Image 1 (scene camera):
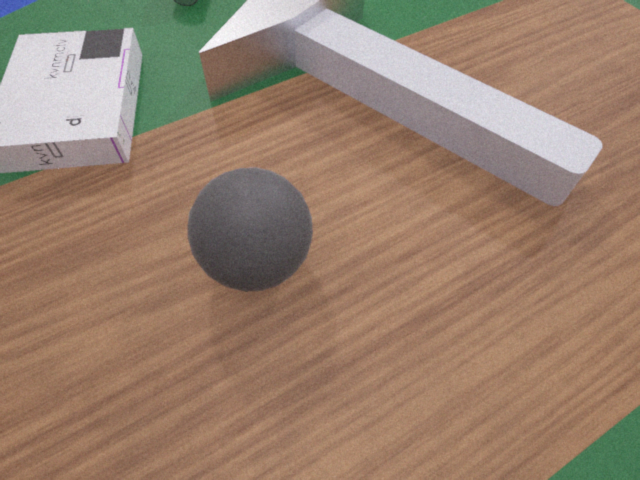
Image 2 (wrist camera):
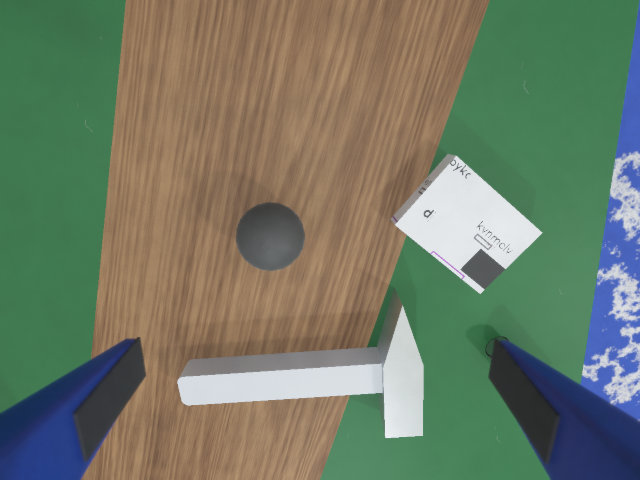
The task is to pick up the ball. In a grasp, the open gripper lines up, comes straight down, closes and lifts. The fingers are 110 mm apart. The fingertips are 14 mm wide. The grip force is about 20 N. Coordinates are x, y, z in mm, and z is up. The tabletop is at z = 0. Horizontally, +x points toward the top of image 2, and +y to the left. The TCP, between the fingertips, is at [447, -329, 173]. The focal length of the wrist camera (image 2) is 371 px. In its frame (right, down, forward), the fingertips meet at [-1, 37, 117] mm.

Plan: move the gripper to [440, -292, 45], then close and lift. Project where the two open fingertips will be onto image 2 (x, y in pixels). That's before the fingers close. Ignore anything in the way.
[177, 247] and [347, 248]

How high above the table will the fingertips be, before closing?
45 mm

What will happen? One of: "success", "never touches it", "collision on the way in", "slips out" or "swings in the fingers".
slips out

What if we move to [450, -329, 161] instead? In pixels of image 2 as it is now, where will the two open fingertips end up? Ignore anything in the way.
[157, 327] and [477, 329]
